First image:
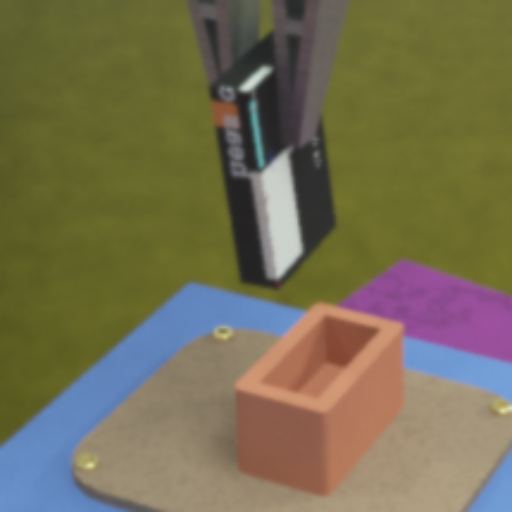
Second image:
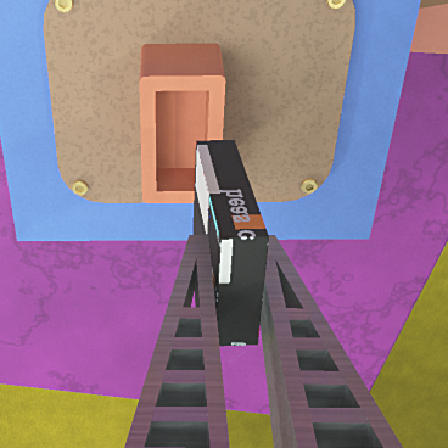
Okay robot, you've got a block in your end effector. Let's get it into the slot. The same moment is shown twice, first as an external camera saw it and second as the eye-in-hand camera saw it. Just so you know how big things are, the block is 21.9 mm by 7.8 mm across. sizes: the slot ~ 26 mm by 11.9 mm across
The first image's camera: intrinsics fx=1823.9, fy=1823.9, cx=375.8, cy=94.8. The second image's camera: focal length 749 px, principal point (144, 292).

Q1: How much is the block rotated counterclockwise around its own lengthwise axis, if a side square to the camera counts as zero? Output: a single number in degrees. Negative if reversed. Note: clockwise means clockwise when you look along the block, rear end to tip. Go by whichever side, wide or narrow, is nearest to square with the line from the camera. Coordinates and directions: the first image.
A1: -33
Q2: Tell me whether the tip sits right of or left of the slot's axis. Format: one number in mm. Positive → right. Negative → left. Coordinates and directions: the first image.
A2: -5.4
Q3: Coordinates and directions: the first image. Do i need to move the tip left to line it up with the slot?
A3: no
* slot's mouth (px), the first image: (321, 355)
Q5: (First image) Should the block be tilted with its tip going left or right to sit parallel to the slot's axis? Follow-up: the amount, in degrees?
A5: left, 6 degrees
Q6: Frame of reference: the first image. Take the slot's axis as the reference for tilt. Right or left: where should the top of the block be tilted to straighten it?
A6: right
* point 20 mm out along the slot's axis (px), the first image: (319, 259)
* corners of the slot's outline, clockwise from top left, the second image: (155, 91), (209, 90), (205, 191), (156, 191)
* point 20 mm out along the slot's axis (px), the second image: (183, 190)
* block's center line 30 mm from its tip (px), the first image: (268, 108)
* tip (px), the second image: (212, 188)
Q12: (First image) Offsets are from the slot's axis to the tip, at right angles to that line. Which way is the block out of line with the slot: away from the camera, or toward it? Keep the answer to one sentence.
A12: It is out of line away from the camera.
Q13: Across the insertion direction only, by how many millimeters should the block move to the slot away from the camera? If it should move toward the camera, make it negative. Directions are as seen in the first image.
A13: -2.8 mm
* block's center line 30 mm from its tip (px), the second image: (232, 264)
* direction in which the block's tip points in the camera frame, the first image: [0.10, 0.88, 0.47]
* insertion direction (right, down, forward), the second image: [0.01, -0.65, 0.76]
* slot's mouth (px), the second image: (181, 143)
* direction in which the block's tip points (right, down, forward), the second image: [-0.04, -0.56, 0.83]
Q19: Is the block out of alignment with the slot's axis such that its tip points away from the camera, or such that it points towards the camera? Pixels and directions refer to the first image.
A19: away
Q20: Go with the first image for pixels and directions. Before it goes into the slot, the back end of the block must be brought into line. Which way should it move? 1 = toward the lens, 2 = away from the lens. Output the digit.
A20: 2
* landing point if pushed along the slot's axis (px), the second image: (208, 142)
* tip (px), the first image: (289, 254)
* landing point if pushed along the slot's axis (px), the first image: (291, 347)
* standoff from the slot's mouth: 19.5 mm
